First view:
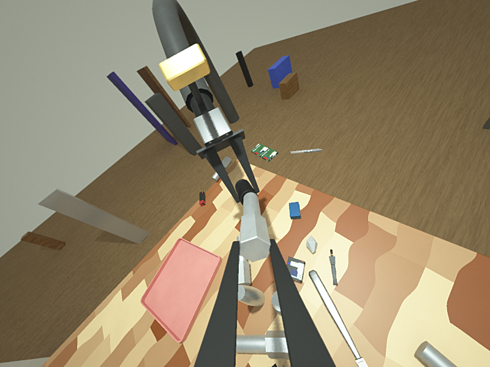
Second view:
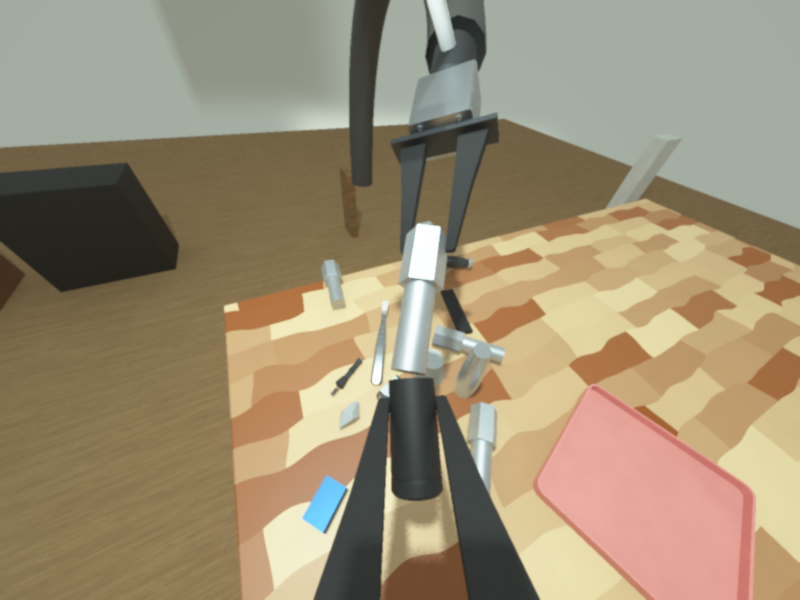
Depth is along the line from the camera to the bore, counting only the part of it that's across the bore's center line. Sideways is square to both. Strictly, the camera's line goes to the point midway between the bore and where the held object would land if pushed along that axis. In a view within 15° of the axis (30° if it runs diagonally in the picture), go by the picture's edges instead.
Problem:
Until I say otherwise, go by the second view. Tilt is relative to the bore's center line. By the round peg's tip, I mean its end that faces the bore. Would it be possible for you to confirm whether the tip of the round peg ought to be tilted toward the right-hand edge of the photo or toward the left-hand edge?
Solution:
It ought to be tilted toward the right-hand edge.

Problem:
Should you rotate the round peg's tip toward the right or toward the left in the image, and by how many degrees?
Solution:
Toward the right, 12°

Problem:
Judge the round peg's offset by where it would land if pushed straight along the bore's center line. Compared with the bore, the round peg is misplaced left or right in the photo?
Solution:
Left

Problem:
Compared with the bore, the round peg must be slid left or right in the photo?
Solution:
Right

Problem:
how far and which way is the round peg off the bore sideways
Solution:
1.8 mm left
